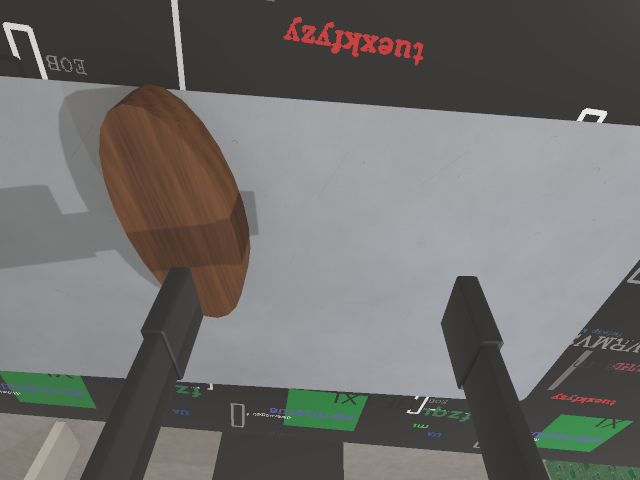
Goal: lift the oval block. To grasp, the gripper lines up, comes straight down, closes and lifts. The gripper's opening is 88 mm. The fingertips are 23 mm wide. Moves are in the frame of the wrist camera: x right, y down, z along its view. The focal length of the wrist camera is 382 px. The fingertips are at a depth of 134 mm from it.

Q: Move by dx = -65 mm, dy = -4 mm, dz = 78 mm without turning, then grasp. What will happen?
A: It's held firmly, and lifts cleanly.

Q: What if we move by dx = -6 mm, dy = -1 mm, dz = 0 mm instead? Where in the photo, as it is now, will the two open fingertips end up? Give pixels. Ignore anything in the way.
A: (180, 290) and (430, 298)

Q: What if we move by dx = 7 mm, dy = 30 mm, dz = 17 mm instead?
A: (229, 361) and (450, 368)

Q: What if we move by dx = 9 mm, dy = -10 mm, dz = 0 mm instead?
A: (223, 264) and (473, 271)

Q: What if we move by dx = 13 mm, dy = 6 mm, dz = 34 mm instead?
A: (251, 295) and (451, 302)

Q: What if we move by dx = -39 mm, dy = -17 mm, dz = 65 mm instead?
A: (163, 243) and (330, 248)

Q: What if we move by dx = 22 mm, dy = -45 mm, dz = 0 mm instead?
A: (260, 166) and (511, 173)

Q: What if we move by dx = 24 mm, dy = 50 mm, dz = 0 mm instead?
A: (265, 435) and (516, 444)

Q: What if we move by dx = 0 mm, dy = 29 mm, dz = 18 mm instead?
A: (211, 360) and (432, 368)
